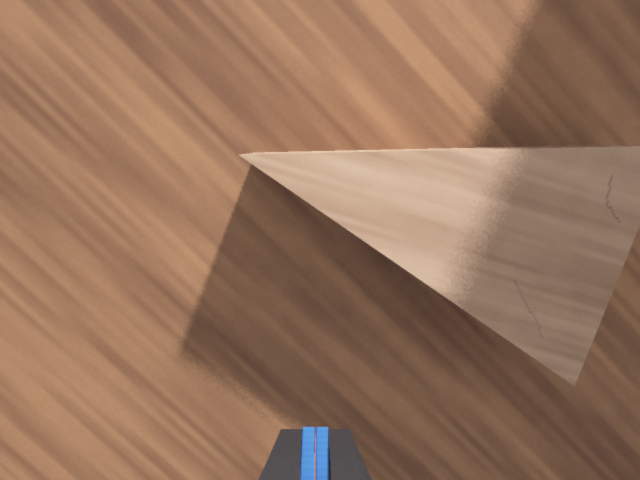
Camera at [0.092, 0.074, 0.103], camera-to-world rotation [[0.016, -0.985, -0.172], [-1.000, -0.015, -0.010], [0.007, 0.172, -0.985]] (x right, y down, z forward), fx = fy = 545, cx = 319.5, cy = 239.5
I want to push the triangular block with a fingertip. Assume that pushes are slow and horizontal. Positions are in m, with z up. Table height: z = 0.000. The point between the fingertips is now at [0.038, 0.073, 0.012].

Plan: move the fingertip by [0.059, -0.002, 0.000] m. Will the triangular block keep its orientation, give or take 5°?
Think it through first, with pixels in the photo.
The push goes from [315, 445] to [334, 112].
In the photo, it goes mostly up.
The center of mass is at [475, 222].
The push's line passes left of the center of mass.
Pushing up, left of the center of mass, turns it clockwise.
Answer: No

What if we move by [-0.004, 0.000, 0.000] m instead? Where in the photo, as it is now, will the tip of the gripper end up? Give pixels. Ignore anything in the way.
[315, 463]
